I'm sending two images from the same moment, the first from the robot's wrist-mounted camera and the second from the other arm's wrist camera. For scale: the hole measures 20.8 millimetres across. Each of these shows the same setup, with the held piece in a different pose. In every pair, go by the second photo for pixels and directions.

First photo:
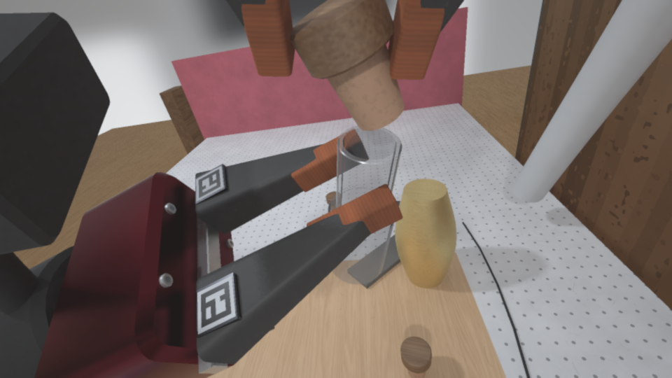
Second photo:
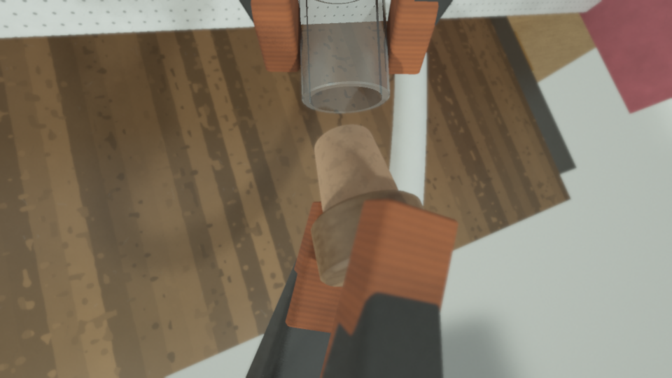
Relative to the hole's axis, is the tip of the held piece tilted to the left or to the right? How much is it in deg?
12 degrees left
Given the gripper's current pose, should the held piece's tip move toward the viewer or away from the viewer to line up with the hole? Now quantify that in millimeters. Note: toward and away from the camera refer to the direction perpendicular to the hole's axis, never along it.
2 mm toward
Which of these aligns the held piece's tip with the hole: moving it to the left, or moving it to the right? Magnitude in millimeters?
1 mm right
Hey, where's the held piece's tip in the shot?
[343, 145]
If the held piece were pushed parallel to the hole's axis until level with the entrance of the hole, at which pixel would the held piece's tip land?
[341, 103]
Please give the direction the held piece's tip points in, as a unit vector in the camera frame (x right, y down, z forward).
[-0.22, -0.85, 0.48]

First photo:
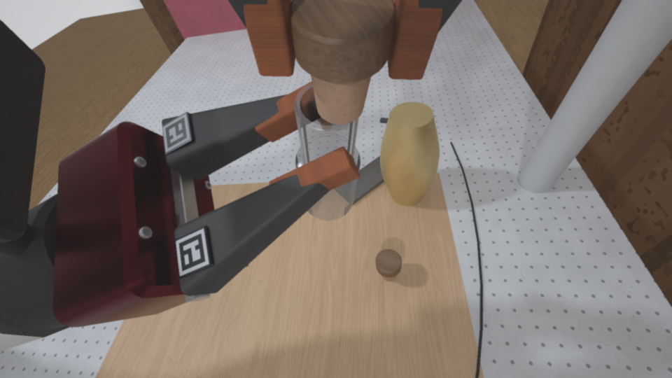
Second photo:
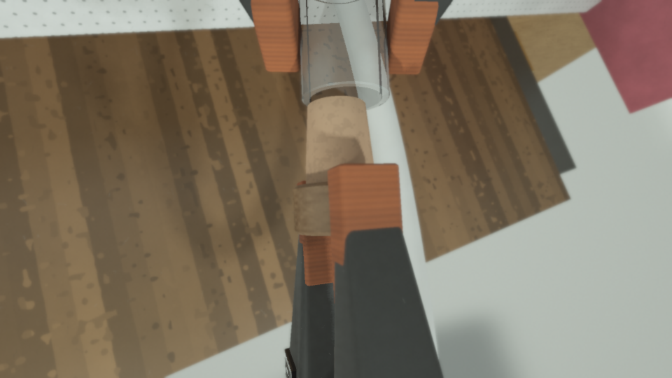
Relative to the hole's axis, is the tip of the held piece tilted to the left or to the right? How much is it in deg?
1 degree left
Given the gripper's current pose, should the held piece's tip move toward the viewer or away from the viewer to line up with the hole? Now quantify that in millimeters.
4 mm toward
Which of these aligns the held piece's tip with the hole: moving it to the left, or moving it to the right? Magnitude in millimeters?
3 mm right
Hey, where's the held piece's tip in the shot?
[336, 106]
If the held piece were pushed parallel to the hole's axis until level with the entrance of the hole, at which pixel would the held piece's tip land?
[336, 105]
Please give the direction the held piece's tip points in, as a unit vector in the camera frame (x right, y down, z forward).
[-0.05, -1.00, 0.05]

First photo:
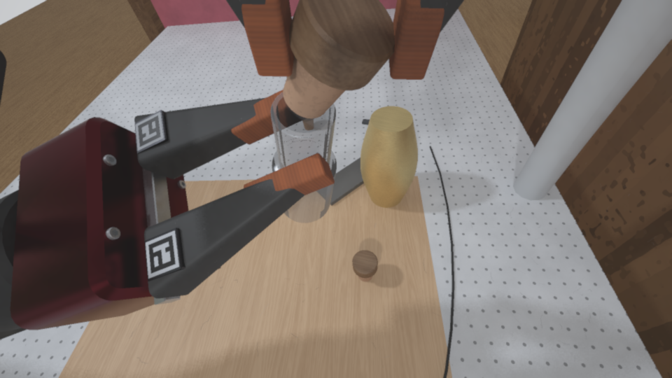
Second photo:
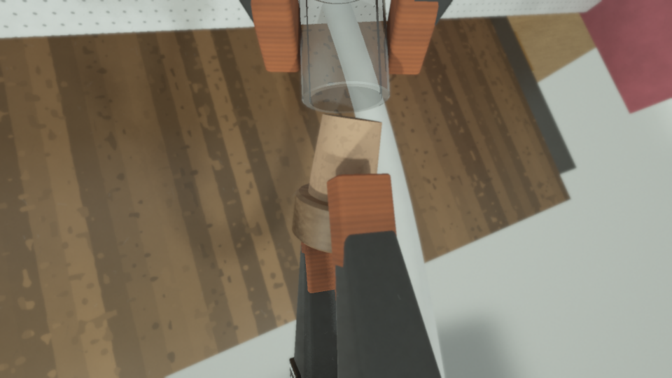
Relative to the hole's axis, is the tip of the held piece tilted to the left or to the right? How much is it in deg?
11 degrees right
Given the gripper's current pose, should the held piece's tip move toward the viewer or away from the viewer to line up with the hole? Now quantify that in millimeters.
1 mm toward
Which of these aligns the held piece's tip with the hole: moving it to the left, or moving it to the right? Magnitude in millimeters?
2 mm left
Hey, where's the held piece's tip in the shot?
[352, 117]
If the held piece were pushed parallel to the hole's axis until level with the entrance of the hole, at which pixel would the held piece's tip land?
[351, 101]
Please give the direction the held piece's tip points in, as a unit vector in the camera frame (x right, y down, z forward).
[0.14, -0.95, -0.28]
